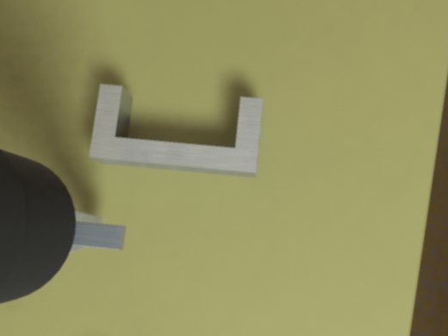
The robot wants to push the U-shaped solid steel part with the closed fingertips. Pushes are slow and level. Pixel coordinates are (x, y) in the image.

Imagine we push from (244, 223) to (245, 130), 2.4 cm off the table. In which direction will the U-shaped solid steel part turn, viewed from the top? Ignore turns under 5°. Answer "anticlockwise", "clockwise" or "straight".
anticlockwise
